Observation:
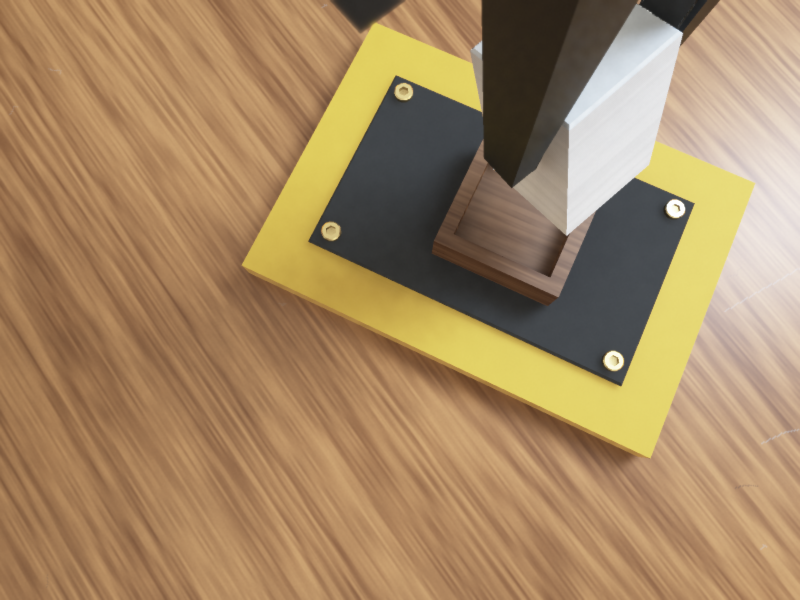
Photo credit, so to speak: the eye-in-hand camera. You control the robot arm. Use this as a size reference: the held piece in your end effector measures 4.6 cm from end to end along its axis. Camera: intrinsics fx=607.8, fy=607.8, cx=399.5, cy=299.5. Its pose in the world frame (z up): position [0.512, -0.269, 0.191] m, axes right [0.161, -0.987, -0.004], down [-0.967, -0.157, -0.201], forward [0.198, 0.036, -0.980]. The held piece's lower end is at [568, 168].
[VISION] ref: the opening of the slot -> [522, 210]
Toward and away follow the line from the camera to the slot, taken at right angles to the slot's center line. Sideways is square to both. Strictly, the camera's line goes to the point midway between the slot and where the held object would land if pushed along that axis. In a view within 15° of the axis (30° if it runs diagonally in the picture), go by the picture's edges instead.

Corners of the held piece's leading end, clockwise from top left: [496, 170], [570, 107], [644, 166], [566, 233]
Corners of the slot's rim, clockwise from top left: [495, 146], [590, 187], [550, 277], [453, 234]
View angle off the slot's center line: 23°
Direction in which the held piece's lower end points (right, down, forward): [0.24, 0.32, 0.92]
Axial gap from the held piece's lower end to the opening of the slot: 22 mm
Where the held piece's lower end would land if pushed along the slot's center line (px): [547, 200]
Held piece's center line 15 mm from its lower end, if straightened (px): [585, 141]
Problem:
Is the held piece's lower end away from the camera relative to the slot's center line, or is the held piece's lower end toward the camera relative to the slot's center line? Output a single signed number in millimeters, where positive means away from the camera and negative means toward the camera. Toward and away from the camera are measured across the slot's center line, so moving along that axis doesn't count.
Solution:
7
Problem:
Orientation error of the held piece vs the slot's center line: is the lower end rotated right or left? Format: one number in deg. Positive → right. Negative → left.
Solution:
16
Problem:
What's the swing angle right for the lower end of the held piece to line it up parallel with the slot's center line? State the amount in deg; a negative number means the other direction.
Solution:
-16
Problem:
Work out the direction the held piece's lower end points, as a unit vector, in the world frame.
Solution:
[-0.09, -0.25, -0.96]
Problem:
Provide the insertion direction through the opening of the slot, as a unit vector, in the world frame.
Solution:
[0.00, 0.00, -1.00]
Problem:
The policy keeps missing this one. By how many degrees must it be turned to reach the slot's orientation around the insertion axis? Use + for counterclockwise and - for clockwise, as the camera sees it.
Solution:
25°
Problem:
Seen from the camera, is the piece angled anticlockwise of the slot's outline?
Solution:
No
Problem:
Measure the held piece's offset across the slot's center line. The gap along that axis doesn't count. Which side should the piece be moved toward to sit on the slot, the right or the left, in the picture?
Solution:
left
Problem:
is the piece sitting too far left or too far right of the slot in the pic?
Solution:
too far right
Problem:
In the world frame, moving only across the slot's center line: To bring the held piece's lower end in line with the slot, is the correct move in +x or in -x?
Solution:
-x
